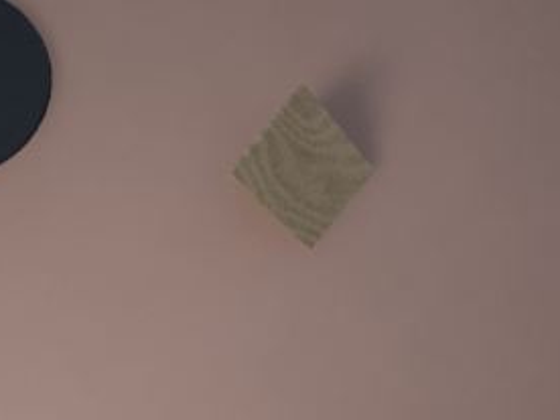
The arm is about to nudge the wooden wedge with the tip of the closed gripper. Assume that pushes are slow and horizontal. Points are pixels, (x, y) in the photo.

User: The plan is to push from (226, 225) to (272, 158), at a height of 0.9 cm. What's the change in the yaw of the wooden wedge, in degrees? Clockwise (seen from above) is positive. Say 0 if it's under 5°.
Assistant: 27
